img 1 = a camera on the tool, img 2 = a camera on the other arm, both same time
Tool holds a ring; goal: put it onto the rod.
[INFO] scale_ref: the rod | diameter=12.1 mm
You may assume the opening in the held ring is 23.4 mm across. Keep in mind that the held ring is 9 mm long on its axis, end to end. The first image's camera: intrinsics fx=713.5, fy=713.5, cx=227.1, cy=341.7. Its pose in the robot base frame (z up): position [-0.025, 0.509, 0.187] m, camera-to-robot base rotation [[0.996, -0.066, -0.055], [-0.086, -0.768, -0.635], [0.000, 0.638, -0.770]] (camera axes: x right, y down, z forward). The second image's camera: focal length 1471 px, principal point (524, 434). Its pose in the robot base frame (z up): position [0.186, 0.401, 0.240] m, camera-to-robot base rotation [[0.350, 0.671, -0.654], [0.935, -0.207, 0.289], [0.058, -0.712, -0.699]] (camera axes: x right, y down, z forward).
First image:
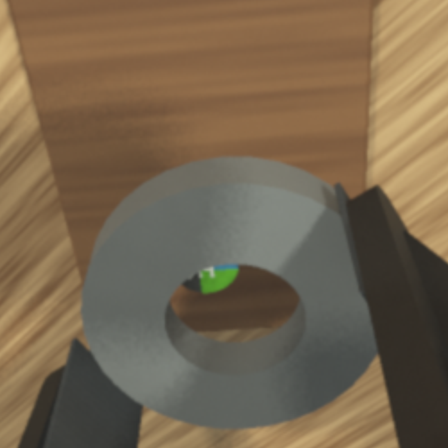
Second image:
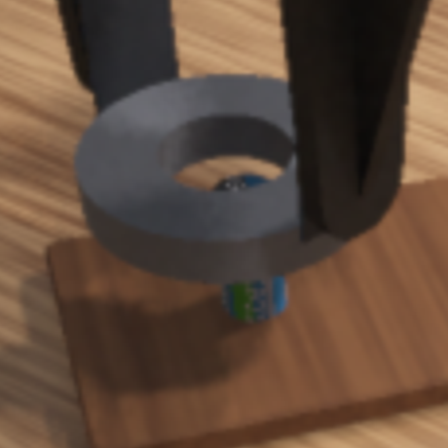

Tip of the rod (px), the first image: (204, 264)
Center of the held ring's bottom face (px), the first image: (234, 291)
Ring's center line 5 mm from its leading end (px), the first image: (235, 308)
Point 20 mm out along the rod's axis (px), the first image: (201, 336)
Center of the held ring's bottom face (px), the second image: (230, 194)
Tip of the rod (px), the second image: (245, 192)
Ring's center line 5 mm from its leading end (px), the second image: (228, 171)
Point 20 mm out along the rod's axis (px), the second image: (236, 96)
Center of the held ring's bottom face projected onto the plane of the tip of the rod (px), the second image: (232, 212)
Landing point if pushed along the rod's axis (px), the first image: (234, 279)
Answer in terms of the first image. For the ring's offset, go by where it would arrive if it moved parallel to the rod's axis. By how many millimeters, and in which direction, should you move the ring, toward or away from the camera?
3 mm toward the camera
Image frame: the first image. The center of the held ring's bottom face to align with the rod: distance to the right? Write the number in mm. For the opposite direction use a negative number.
-5
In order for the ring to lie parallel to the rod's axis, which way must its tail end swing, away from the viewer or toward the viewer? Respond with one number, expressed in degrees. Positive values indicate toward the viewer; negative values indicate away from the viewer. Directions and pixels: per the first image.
0
